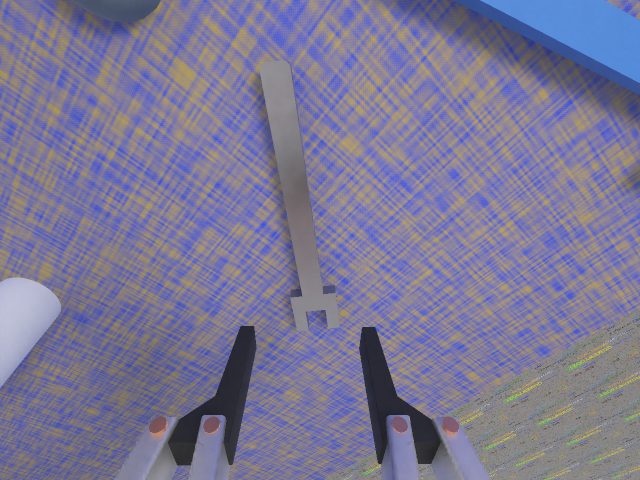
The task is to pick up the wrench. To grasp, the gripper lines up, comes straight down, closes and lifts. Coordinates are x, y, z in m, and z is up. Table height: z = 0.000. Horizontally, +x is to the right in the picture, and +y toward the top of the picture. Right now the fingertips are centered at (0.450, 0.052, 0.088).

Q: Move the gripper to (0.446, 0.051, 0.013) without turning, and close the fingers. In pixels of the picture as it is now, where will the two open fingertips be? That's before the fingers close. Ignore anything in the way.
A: (268, 244) and (337, 246)

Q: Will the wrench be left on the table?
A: Yes.

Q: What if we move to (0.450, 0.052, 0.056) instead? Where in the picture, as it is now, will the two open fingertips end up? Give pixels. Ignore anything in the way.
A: (265, 288) and (352, 289)

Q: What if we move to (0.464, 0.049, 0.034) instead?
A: (295, 266) and (371, 268)

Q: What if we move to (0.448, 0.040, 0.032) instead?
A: (269, 278) and (343, 279)

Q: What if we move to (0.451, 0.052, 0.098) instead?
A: (252, 358) and (365, 359)

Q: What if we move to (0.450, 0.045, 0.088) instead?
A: (257, 348) and (359, 349)

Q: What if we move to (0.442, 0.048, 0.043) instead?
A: (254, 278) and (334, 279)

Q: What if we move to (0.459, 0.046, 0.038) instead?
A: (285, 275) and (362, 276)

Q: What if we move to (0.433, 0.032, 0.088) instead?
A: (221, 369) and (319, 369)
